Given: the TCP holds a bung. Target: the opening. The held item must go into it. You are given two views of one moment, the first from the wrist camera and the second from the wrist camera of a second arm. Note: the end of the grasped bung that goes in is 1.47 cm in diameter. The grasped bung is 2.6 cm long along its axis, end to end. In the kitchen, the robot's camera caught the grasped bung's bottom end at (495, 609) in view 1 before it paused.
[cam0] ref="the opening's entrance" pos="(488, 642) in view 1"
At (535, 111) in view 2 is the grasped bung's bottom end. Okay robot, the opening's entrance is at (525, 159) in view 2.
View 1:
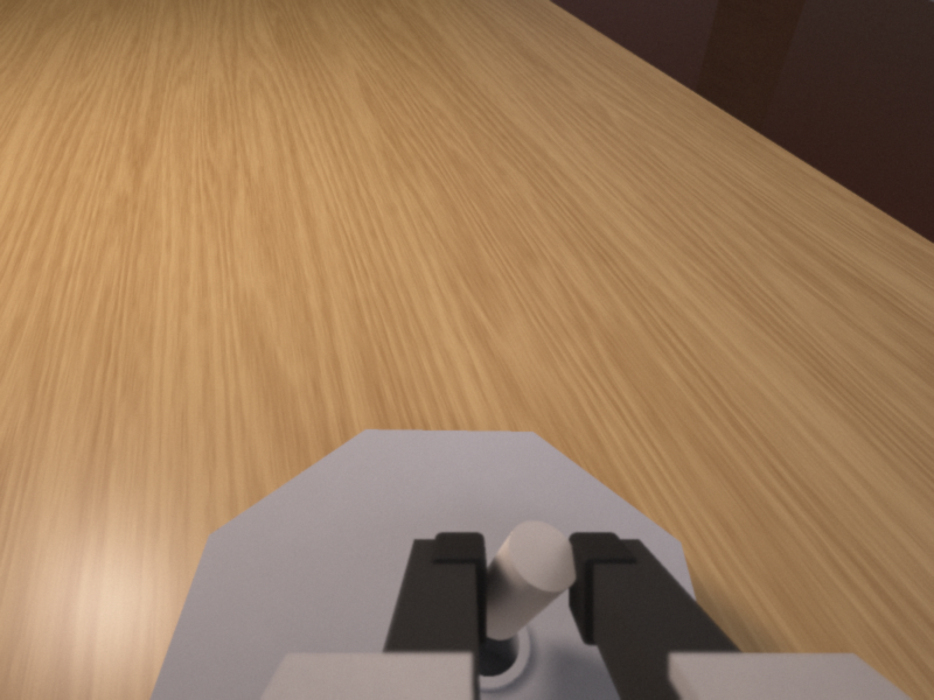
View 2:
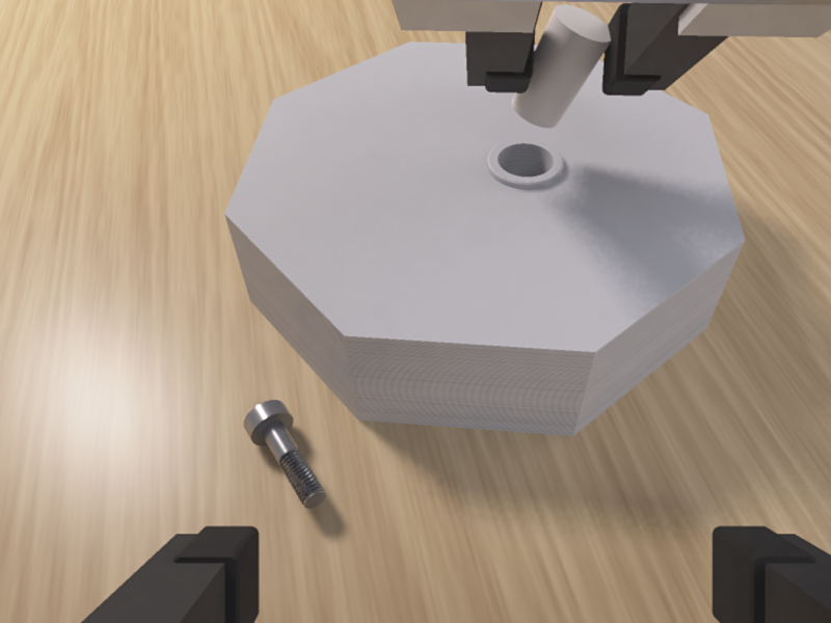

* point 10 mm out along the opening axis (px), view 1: (489, 625)
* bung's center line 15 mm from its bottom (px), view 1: (522, 579)
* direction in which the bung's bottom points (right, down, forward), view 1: [-0.36, 0.70, 0.62]
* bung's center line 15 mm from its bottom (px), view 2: (562, 61)
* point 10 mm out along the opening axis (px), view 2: (528, 128)
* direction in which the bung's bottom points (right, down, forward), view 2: [-0.34, 0.63, 0.70]
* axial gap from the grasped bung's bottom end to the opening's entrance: 13.9 mm
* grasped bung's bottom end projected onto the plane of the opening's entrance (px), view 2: (530, 155)
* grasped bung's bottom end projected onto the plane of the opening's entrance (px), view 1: (493, 633)
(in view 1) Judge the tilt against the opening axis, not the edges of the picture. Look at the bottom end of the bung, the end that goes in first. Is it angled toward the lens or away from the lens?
toward
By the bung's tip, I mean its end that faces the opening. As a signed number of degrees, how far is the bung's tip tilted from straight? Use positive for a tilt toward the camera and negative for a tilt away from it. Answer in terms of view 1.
+4.2°
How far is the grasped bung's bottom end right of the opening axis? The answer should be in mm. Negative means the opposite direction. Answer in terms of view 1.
+1.1
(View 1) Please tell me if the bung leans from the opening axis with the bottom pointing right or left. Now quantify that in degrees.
20.6 deg left
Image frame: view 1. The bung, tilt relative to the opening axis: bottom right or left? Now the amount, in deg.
20.6 deg left
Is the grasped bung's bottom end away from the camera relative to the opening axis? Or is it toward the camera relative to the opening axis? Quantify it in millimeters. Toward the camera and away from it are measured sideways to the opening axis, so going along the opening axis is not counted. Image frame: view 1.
2.3 mm away
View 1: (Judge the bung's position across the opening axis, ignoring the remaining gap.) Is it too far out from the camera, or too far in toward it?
Too far out from the camera, 2.3 mm.
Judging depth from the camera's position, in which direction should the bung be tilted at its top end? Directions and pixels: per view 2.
Toward the camera's position
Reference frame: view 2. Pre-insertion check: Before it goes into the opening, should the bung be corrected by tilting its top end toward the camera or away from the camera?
Its top end should be tilted 3.9° toward the camera.
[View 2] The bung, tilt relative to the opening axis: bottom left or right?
left
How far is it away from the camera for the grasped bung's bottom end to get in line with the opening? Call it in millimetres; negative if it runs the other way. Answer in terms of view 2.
-2.2
